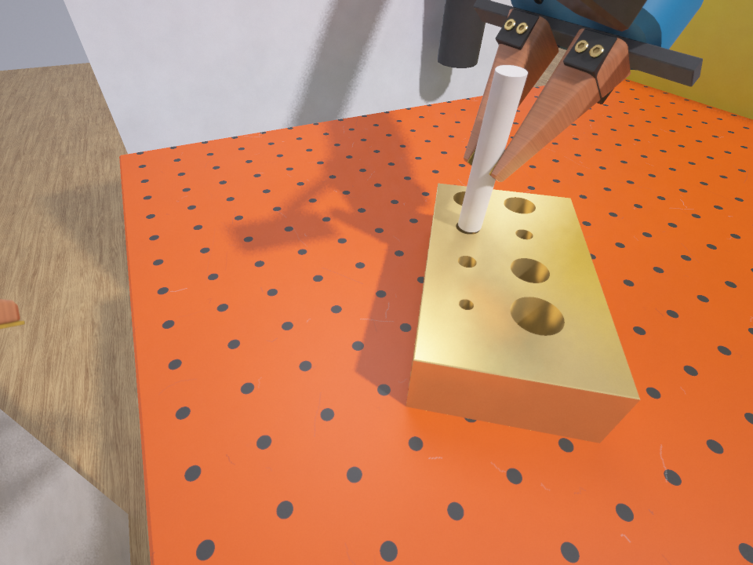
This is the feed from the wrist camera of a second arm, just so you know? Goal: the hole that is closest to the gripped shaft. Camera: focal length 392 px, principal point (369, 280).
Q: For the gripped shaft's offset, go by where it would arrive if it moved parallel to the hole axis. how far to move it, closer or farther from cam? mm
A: closer, 2 mm
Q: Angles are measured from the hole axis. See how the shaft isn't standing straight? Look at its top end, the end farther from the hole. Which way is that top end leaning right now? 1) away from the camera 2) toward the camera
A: 2
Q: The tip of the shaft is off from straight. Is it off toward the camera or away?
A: away
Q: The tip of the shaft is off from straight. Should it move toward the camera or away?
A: toward
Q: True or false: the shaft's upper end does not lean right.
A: false
